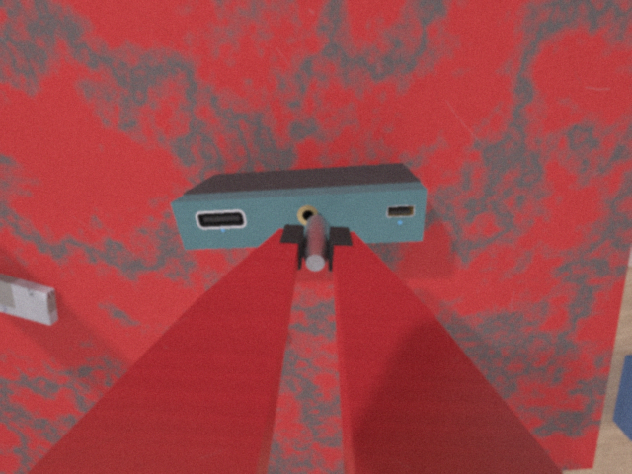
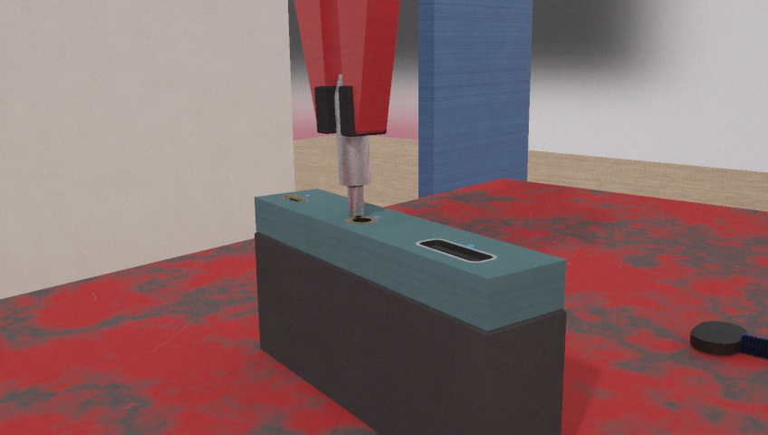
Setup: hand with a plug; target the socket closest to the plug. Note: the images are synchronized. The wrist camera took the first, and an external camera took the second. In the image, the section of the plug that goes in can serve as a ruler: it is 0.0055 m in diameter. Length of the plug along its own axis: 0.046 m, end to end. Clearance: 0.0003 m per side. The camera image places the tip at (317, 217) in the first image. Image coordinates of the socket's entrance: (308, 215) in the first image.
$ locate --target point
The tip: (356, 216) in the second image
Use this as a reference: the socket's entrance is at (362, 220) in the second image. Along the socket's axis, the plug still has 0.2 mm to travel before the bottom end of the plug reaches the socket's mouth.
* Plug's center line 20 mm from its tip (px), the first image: (316, 233)
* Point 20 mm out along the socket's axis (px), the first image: (304, 232)
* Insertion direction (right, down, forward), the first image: [0.07, -0.43, 0.90]
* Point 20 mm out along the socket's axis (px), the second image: (361, 158)
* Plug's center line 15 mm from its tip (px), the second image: (354, 171)
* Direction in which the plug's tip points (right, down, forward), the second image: [0.04, 0.98, 0.19]
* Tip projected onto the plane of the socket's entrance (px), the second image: (356, 217)
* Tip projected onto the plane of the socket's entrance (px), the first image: (317, 217)
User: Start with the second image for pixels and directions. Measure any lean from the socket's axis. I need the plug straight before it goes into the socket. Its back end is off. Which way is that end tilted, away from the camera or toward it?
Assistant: Away from the camera.
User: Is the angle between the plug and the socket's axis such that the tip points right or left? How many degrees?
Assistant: Right, 2°
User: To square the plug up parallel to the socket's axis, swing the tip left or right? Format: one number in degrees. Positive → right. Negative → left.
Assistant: -2
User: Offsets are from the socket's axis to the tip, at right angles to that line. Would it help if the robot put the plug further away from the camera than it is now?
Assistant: No
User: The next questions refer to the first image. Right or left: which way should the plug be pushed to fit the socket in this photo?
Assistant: It should be pushed to the left.
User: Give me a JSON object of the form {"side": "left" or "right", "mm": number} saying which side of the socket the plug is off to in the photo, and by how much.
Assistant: {"side": "right", "mm": 4.7}
